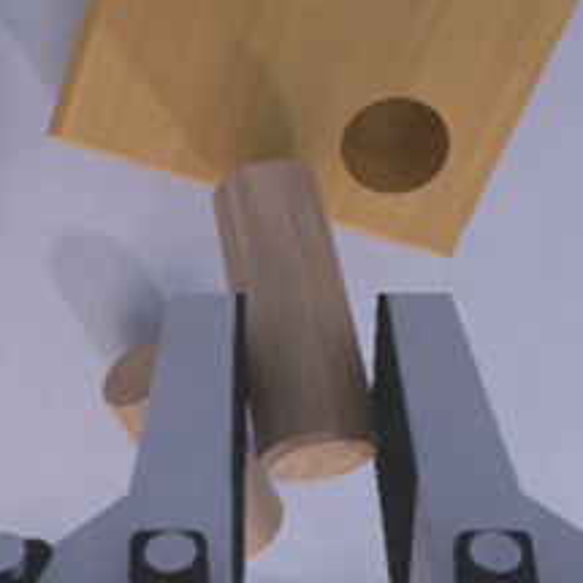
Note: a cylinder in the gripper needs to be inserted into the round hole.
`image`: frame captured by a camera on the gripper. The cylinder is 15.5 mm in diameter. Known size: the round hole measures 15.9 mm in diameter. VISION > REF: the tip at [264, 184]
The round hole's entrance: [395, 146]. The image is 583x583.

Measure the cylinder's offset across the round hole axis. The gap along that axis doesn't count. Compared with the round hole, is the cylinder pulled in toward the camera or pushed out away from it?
Pushed out

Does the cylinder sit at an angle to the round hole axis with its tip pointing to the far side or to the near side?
Near side

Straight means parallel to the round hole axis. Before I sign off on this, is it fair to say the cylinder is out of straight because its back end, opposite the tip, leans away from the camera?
Yes

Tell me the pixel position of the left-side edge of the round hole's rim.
[340, 153]

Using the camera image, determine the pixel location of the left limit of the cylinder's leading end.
[219, 194]

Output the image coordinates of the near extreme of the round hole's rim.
[390, 97]

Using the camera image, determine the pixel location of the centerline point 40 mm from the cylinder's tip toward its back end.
[321, 457]

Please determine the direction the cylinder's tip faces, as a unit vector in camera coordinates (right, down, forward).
[-0.17, -0.80, 0.58]

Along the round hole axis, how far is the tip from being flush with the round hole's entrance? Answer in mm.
5.4 mm

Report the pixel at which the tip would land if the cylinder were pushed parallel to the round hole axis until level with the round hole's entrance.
[264, 166]

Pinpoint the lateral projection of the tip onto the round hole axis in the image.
[399, 164]
